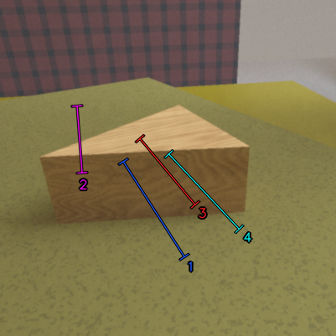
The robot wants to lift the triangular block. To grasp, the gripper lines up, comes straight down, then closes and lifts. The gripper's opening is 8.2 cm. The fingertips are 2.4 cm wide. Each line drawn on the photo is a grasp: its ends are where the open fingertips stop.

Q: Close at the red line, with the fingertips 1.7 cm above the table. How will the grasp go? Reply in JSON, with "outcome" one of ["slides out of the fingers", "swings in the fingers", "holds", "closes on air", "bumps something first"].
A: {"outcome": "holds"}
